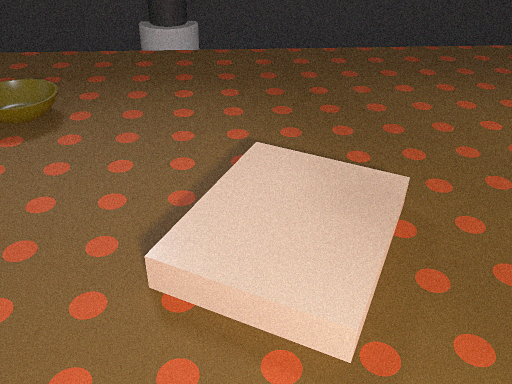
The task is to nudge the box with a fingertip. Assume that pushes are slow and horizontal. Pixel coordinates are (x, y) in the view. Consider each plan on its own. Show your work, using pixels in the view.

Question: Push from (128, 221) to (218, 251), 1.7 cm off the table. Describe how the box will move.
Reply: Center of mass: (292, 226)
Looking along the push, its line passes 4.8 cm right of the center of mass.
Pushing on the right turns it counterclockwise.
Answer: It slides, and turns counterclockwise by about 15° (seen from above).

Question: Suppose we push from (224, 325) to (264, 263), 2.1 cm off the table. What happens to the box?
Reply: Center of mass: (292, 226)
Looking along the push, its line passes 0.1 cm right of the center of mass.
That leaves almost no lever to turn it.
Answer: It slides along with almost no turn.
